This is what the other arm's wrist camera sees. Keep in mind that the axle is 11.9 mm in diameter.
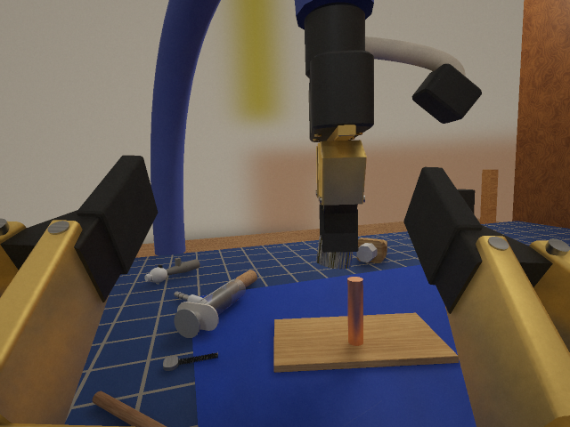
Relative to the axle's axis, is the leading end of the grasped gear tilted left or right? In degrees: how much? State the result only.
Left, 8.4°
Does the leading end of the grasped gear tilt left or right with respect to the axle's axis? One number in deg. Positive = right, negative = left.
-8.4
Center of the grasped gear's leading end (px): (333, 263)
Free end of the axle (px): (355, 279)
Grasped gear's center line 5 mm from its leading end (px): (334, 257)
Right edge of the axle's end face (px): (363, 279)
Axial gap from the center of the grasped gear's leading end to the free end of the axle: 12.3 mm
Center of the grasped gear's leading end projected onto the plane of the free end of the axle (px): (333, 278)
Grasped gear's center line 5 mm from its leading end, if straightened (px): (333, 257)
